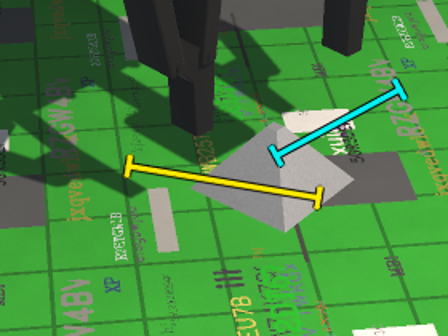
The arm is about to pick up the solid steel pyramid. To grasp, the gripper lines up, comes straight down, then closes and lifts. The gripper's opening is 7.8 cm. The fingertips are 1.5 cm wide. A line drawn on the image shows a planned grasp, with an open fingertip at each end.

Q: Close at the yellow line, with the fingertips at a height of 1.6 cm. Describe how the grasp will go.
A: The fingers miss it, and close on air.
